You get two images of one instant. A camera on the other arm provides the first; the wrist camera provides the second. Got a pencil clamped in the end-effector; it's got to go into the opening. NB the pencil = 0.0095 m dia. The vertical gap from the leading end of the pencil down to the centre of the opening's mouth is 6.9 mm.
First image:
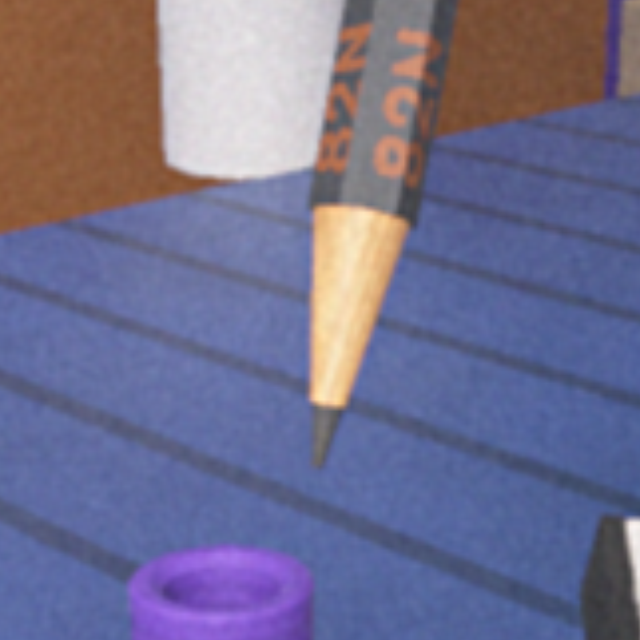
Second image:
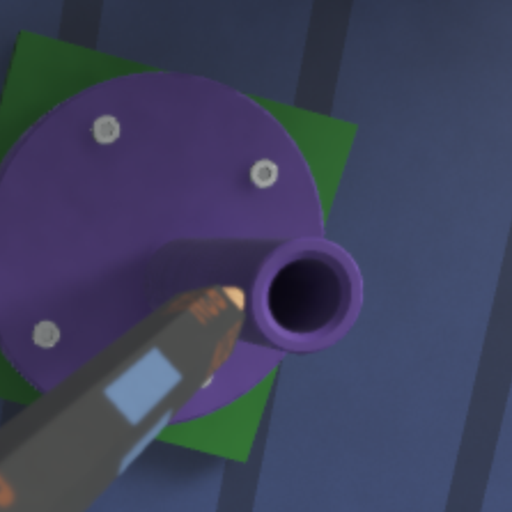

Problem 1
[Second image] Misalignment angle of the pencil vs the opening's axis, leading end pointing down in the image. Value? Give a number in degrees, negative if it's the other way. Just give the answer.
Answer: -11

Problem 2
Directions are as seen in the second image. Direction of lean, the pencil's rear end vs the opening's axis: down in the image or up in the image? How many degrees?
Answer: Down, 11°

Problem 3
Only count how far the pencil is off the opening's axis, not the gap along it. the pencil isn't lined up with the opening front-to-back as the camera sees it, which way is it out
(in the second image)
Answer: forward, toward the camera

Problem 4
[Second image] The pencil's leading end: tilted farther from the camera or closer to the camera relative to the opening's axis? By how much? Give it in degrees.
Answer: Farther, 24°

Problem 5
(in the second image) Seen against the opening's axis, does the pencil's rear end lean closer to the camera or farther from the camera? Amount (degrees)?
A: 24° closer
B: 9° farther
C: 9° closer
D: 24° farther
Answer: A

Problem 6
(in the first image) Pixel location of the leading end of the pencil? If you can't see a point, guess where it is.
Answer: [316, 467]

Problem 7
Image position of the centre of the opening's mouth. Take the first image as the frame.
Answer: [221, 578]

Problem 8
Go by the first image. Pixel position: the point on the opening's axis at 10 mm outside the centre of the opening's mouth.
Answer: [217, 465]

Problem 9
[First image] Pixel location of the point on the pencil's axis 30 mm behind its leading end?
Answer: [380, 116]

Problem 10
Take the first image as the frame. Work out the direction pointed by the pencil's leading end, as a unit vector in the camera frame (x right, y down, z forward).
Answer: [-0.18, 0.98, 0.01]

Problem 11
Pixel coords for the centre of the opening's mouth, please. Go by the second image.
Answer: [306, 296]

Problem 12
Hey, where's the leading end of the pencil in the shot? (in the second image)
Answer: [239, 292]

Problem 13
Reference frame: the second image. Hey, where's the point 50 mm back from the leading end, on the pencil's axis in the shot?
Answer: [144, 378]

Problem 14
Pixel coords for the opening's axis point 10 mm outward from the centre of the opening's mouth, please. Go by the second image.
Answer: [331, 299]

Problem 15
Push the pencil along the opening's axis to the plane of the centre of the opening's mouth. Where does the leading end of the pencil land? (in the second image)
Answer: [225, 290]

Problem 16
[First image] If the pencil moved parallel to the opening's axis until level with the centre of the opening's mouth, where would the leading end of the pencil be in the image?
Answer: [317, 543]

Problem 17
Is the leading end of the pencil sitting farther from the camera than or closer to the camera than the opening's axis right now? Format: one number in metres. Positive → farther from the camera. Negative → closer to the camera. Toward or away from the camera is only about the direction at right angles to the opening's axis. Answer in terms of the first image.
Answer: +0.0073

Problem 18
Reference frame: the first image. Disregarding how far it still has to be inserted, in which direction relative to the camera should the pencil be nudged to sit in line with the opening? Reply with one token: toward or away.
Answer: toward
